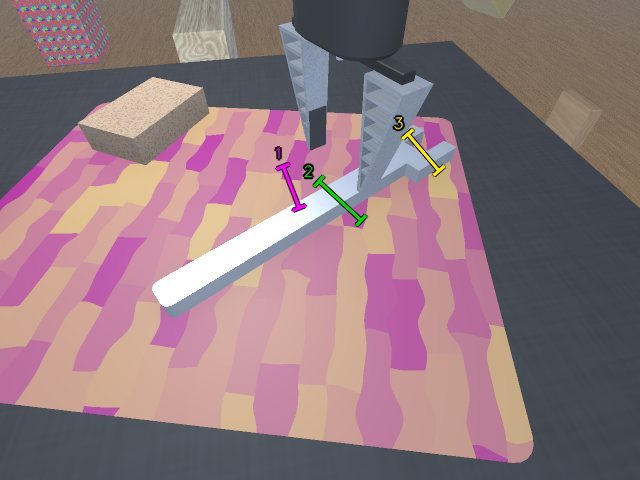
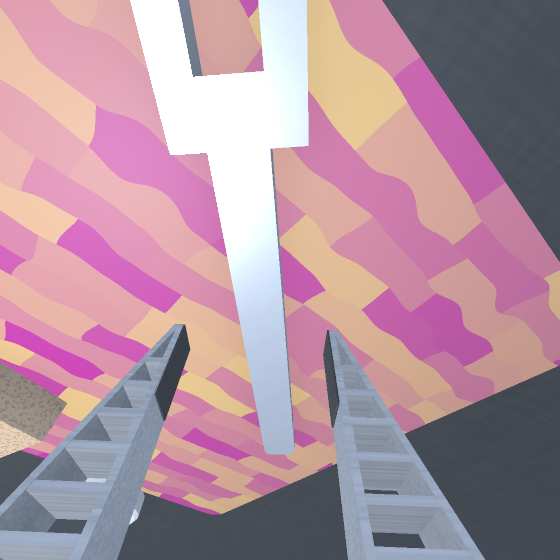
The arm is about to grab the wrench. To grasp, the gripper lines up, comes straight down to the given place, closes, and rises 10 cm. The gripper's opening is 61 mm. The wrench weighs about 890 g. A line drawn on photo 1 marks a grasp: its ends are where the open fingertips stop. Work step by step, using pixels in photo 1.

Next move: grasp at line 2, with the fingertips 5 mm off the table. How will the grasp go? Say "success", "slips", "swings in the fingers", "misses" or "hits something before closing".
Open fingertips: [318, 181] and [361, 220]
Way in: clear.
The fingers overlap it by 9 mm from their tips.
Width at the pads: 25 mm
Once gripped, the pads press on it about 5° from head-on.
Weight: about 890 g
Center of mass: [336, 198], 3 mm horizontally from the middle of where it's gripped
The pads can hold that.
Answer: success
